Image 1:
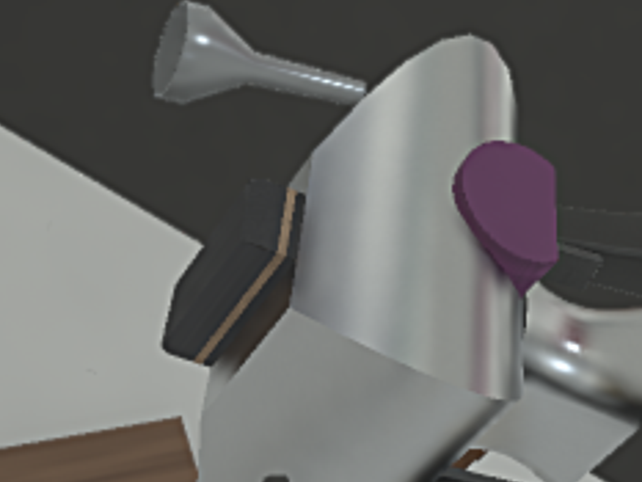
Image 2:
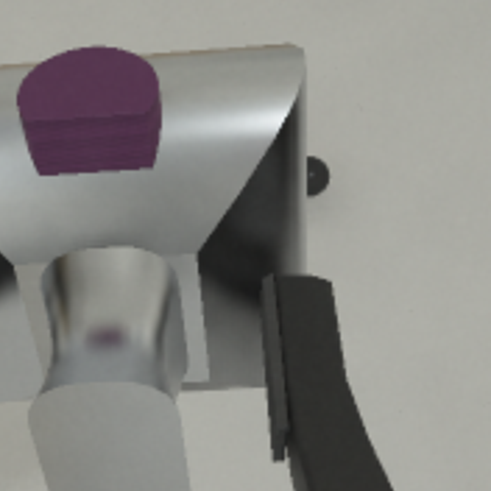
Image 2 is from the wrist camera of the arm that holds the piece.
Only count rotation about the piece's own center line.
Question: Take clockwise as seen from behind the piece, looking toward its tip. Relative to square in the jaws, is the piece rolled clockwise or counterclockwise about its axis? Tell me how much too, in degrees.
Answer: Counterclockwise, 5°
